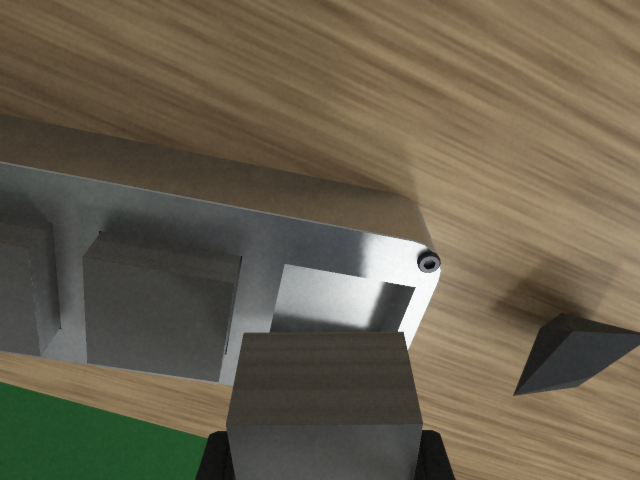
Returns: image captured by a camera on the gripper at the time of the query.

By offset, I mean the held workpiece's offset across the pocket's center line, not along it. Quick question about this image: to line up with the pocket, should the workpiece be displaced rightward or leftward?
It should be displaced rightward.
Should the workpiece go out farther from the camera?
Yes
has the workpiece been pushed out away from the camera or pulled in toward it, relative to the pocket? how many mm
pulled in toward the camera, 2.8 mm
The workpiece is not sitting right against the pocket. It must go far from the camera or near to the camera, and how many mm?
Far from the camera, by 2.8 mm.
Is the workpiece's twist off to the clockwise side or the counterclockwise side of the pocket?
counterclockwise
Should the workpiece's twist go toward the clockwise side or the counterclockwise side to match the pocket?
clockwise
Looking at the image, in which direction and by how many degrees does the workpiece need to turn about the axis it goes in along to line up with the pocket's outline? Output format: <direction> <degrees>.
clockwise 13.2
